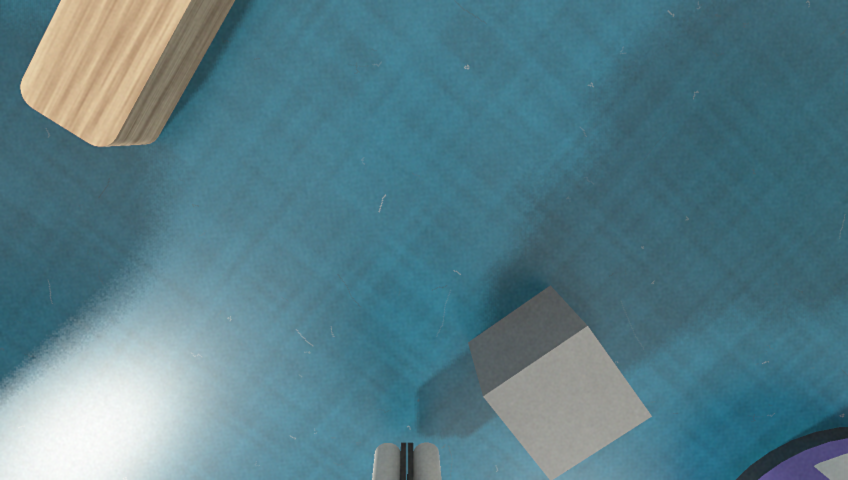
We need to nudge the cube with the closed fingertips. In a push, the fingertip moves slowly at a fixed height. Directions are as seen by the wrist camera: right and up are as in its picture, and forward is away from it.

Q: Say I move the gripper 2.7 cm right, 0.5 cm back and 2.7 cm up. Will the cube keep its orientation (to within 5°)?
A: No

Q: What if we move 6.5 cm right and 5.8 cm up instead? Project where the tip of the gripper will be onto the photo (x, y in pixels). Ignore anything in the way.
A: [642, 259]

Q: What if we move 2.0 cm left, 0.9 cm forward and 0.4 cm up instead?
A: [339, 442]
